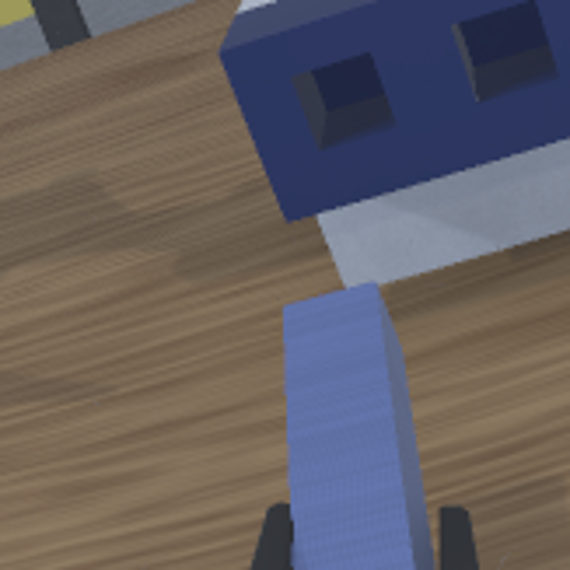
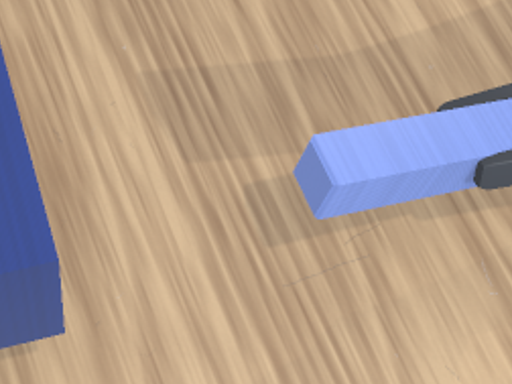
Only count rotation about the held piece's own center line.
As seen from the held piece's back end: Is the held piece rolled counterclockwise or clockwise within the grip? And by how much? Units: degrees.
16.0° counterclockwise
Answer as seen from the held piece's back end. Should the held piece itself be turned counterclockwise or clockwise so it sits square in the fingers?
clockwise
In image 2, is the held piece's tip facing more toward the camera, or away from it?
toward
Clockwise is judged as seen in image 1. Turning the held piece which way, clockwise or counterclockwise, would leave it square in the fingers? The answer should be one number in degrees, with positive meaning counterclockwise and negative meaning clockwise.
-16.0
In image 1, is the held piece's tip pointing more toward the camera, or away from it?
away
